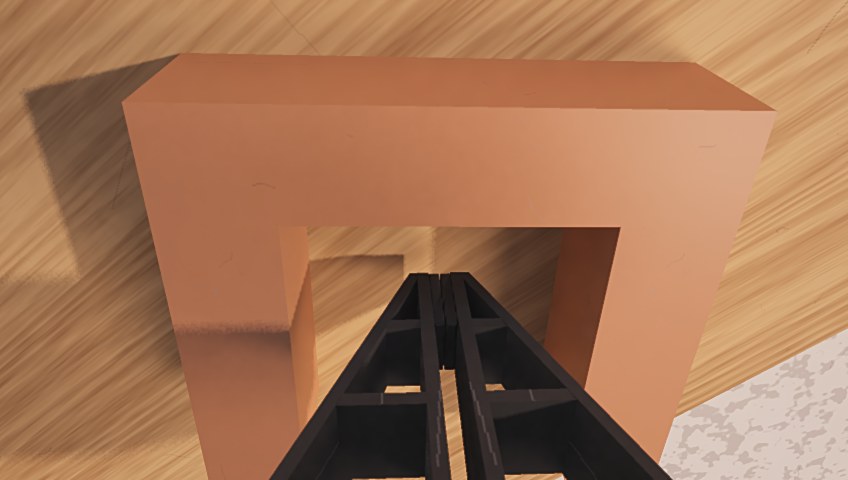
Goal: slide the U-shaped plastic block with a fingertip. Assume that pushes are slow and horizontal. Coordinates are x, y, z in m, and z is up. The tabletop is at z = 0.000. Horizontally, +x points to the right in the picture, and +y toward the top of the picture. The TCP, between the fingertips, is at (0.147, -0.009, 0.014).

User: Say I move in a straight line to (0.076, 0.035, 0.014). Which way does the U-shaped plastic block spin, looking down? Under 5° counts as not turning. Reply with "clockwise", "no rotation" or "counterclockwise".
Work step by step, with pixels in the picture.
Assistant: The push goes from (438, 295) to (61, 112).
In the picture, it goes mostly left.
The center of mass is at (442, 252). Projected to the push's height, it's at (441, 247).
The push's line passes below the center of mass.
Pushing left, below the center of mass, turns it clockwise.
Answer: clockwise

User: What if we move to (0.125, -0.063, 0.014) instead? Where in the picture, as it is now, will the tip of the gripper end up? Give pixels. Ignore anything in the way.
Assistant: (356, 457)
